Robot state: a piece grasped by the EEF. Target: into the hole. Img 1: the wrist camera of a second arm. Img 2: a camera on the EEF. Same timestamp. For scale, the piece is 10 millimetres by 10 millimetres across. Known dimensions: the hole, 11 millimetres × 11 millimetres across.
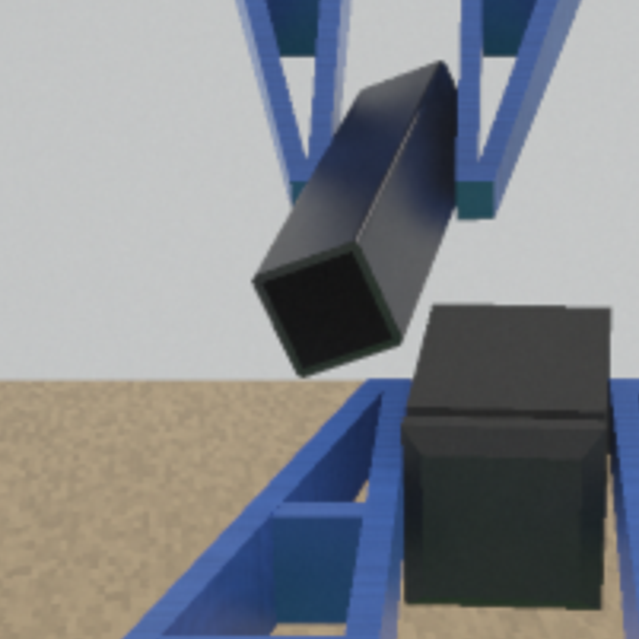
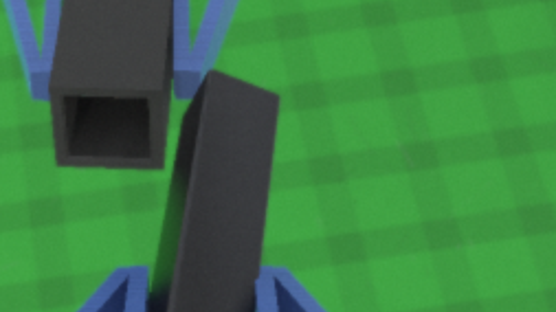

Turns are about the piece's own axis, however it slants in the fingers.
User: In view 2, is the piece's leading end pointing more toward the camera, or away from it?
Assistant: Away

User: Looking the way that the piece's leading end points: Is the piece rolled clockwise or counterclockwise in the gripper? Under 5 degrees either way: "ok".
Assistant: Clockwise
